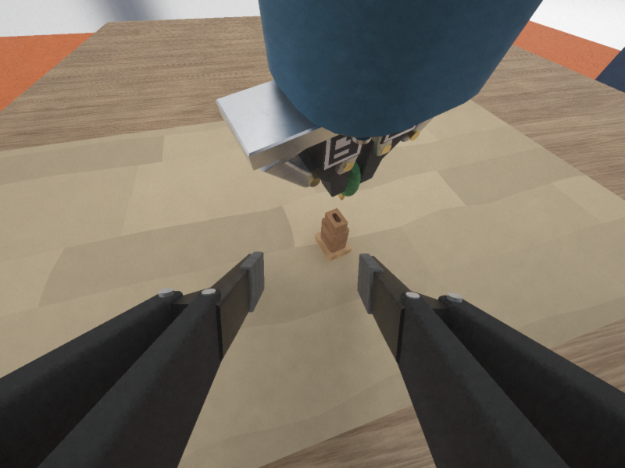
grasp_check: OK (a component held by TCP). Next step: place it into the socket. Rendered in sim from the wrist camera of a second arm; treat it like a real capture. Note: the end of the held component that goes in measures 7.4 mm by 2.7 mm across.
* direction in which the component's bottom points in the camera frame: [-0.09, 0.25, 0.96]
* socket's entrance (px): [336, 217]
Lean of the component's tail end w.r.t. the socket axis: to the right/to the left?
right
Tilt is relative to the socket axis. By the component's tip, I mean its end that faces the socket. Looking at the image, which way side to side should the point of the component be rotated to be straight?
Right
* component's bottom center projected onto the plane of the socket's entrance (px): [336, 217]
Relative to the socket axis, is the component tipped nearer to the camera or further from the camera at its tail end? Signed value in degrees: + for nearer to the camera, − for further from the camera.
20
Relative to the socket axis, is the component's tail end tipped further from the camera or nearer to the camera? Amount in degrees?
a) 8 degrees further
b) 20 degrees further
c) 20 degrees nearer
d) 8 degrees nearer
c
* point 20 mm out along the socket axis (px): [339, 195]
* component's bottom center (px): [339, 194]
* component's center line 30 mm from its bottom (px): [353, 166]
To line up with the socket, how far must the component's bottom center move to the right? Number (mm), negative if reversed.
0.0
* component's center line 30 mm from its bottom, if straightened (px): [346, 148]
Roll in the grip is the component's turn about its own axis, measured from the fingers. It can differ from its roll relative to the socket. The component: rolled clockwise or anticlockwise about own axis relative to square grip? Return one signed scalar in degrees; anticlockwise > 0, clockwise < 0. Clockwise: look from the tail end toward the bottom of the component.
-3
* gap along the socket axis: 20.8 mm
